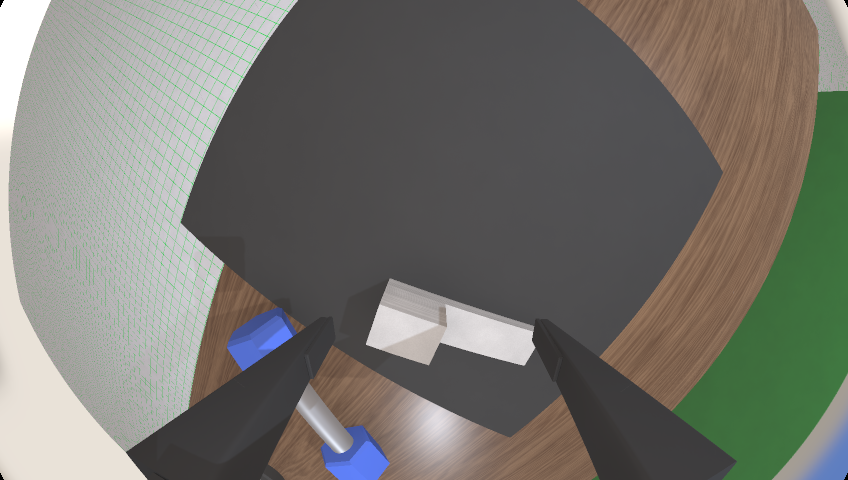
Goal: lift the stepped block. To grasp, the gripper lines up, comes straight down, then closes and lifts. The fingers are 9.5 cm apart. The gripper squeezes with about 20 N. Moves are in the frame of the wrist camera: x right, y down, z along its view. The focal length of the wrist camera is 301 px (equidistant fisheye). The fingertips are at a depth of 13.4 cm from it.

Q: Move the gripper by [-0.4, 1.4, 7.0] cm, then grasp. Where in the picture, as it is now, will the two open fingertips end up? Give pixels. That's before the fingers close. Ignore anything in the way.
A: [357, 318] and [491, 320]

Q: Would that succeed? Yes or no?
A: Yes
